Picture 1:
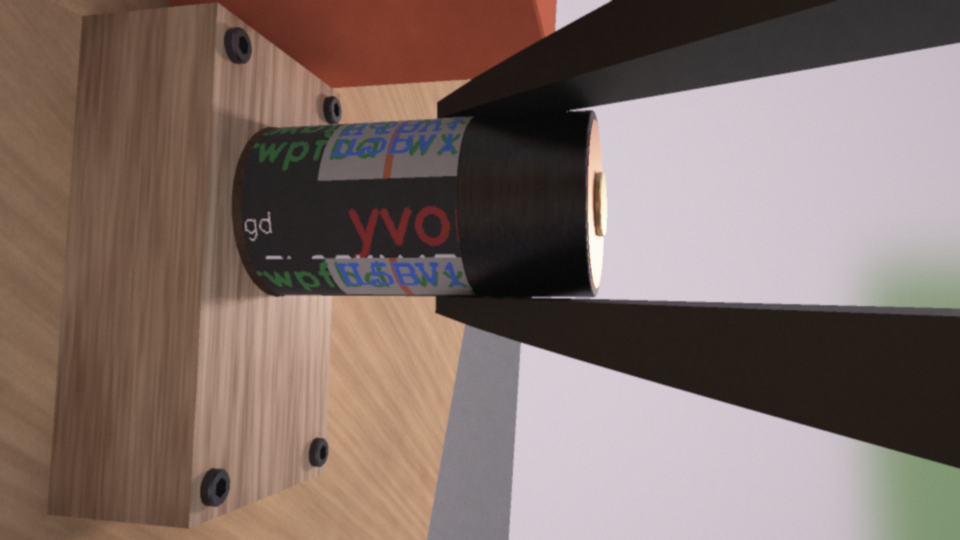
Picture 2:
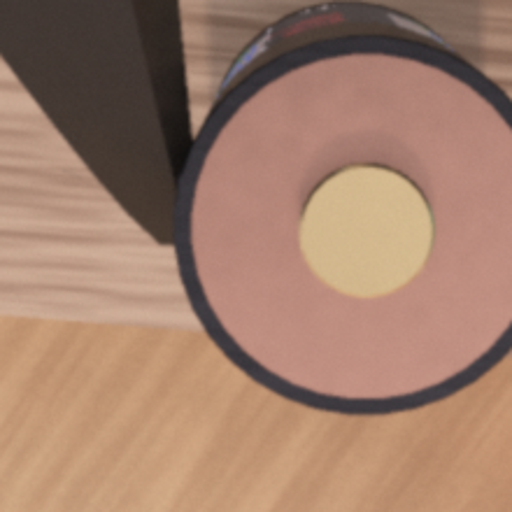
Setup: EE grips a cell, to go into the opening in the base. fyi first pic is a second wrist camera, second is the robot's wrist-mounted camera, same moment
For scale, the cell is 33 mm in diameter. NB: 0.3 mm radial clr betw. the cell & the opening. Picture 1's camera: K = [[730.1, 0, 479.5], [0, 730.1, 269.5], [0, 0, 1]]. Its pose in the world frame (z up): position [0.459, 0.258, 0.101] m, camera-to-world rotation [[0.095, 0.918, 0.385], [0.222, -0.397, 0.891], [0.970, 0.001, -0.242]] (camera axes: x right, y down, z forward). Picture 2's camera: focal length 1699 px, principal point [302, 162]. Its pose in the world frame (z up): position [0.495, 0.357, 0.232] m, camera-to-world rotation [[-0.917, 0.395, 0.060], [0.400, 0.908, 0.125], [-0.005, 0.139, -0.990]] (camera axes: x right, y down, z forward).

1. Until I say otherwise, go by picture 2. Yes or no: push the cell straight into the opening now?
Yes. It's lined up and straight, so slide it straight in.
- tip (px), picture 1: [285, 212]
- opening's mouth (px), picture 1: [279, 212]
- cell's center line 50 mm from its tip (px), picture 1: [535, 206]
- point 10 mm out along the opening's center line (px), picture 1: [325, 211]
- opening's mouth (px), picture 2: [347, 139]
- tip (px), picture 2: [347, 140]
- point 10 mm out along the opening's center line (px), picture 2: [349, 150]
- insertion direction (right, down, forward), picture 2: [0.00, -0.14, 0.99]
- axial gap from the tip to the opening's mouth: 0.001 m
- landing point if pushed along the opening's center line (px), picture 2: [347, 139]
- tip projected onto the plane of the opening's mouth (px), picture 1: [279, 212]
